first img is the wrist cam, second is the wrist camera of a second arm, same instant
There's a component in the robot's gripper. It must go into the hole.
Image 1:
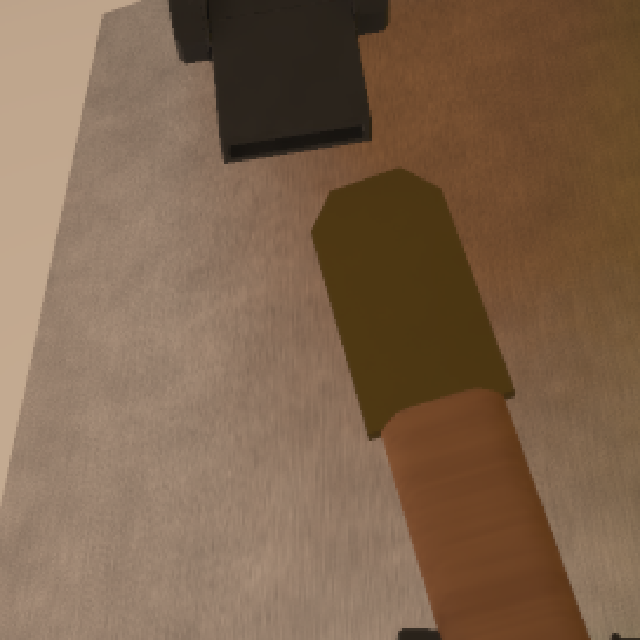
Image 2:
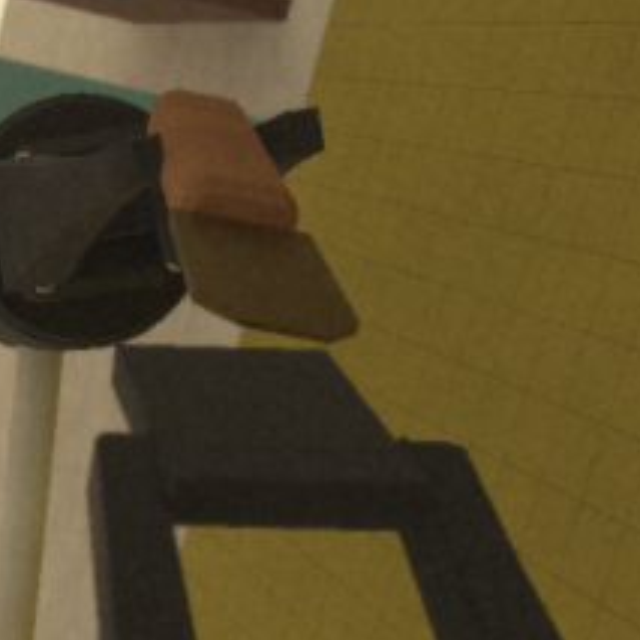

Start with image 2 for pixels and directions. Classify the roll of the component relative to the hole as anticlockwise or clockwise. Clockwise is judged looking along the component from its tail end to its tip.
anticlockwise
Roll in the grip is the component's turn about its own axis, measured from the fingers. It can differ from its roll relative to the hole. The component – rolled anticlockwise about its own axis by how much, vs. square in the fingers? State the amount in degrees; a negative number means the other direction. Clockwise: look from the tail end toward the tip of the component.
19
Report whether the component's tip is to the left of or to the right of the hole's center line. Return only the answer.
right
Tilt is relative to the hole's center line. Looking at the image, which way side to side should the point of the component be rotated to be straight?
Right
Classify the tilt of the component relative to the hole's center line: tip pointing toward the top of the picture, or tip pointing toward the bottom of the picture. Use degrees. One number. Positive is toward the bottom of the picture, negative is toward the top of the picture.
0
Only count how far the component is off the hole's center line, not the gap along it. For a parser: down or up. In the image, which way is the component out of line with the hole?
up
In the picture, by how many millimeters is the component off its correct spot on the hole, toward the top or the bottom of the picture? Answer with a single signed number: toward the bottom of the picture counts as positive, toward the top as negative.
-0.7 mm
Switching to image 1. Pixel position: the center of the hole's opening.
(296, 141)
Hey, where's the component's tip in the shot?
(365, 180)
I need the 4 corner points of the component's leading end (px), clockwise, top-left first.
(330, 190), (399, 166), (400, 170), (331, 194)
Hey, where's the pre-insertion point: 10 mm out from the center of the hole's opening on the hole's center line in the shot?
(301, 183)
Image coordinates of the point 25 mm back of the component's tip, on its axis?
(400, 289)
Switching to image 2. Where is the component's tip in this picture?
(283, 331)
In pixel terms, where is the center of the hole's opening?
(218, 366)
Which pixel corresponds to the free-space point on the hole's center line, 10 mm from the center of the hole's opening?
(201, 338)
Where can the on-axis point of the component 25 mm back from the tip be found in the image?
(259, 273)
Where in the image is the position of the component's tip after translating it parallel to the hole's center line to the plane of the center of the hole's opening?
(305, 361)
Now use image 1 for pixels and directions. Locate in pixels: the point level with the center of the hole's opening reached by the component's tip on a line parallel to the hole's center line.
(358, 136)
